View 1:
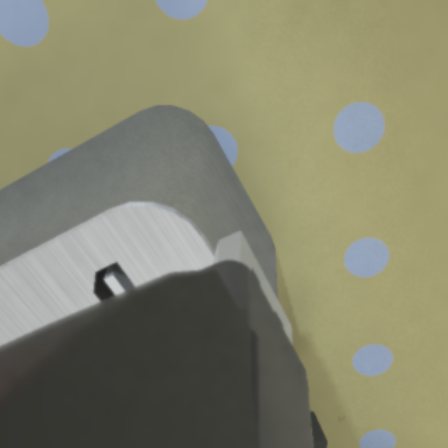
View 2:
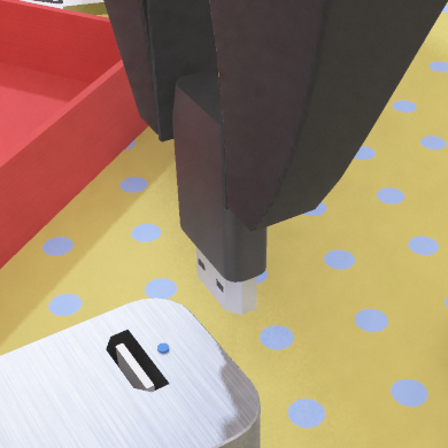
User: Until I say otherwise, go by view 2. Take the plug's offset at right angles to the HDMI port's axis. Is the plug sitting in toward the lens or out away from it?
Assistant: out
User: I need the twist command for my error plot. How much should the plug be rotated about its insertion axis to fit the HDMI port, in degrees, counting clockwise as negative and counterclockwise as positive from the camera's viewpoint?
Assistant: 2°
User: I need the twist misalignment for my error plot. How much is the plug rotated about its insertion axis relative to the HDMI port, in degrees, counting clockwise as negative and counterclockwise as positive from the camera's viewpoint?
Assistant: -2°
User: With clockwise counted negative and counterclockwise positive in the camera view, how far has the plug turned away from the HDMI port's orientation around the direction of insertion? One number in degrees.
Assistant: -2°
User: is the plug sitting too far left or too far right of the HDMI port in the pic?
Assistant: too far right
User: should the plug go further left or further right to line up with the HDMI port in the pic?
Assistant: further left
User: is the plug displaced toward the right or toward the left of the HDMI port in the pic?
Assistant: toward the right
